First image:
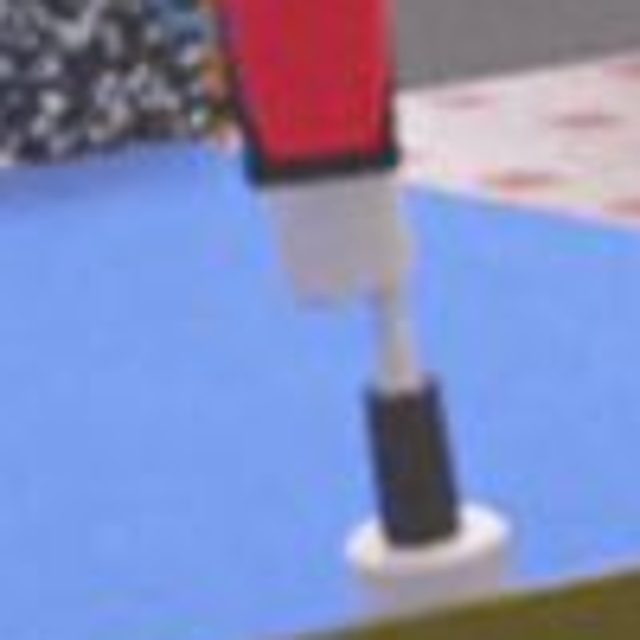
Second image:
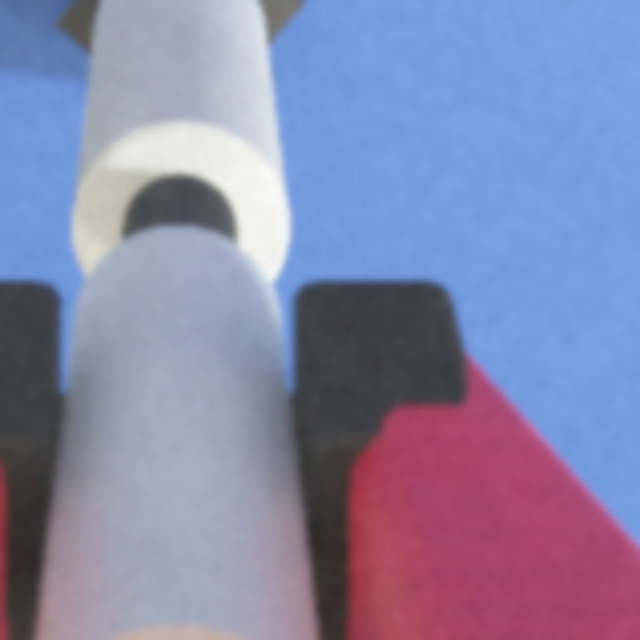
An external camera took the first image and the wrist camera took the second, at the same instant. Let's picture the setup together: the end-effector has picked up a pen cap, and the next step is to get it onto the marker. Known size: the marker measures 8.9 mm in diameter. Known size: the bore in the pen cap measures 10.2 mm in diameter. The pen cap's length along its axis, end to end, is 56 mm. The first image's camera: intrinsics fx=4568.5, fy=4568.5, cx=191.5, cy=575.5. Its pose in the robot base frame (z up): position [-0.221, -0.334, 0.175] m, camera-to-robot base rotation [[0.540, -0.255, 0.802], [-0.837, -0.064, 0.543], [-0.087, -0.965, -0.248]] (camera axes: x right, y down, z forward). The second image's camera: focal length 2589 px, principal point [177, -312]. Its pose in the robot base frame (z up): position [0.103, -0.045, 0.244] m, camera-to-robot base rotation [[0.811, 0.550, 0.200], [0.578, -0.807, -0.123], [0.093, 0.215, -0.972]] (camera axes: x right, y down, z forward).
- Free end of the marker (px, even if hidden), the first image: [384, 283]
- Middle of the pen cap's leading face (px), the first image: [349, 281]
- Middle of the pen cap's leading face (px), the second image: [177, 326]
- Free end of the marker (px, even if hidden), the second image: [180, 371]
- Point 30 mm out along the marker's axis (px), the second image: [181, 594]
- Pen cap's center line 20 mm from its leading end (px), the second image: [177, 448]
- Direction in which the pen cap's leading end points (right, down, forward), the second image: [0.00, -0.10, 0.99]
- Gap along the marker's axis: 1 mm
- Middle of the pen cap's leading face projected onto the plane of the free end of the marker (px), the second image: [177, 321]
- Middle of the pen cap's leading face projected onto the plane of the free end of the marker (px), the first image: [350, 289]
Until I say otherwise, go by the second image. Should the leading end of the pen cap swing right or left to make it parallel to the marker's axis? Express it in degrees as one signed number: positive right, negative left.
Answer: 0
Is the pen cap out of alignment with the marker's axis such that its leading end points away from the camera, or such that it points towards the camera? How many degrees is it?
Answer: 2° away
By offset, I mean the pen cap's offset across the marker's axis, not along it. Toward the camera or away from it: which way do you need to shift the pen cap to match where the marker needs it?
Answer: Away
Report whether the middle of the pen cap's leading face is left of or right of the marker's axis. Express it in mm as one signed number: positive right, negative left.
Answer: 0
